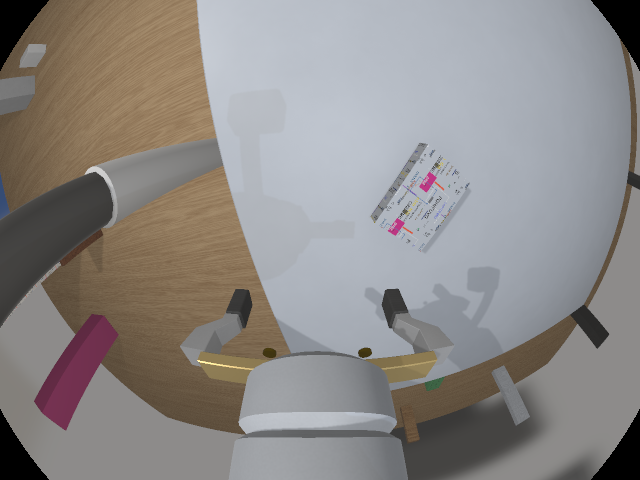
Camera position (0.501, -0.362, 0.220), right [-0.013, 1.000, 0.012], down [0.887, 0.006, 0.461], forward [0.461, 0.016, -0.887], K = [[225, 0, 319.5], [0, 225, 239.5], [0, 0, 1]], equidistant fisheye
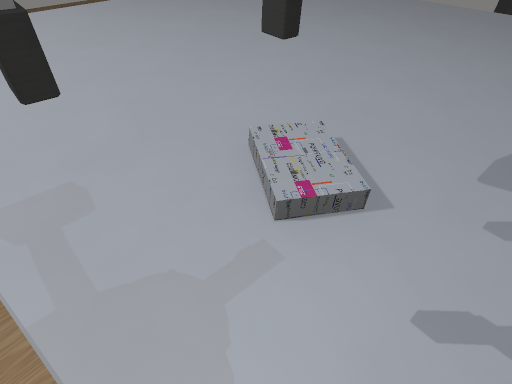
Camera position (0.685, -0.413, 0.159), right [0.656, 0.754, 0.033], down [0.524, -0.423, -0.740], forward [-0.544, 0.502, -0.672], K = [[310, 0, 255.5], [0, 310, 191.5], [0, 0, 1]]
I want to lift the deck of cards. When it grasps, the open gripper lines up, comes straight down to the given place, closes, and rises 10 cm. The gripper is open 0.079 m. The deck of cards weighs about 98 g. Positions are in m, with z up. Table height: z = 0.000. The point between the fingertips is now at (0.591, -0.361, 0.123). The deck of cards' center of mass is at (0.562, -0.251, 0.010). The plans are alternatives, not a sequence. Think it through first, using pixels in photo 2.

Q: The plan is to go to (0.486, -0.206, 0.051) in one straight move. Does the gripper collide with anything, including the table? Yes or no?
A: Path of the gripper's tip: (184, 56) to (280, 70)
Height above the table: 0.123 m to 0.051 m
Nothing is in the way.
Answer: No

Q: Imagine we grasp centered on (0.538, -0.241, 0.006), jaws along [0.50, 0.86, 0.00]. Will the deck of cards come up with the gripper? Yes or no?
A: Open fingertips: (243, 153) and (331, 146)
Their height above the table: 0.006 m
Way in: clear.
The fingers overlap it by 0.013 m from their tips.
Width at the pads: 0.067 m
Once gripped, the pads press on it head-on.
Weight: about 98 g
Center of mass: (301, 164), 0.026 m horizontally from the middle of where it's gripped
The pads can hold that.
Answer: Yes
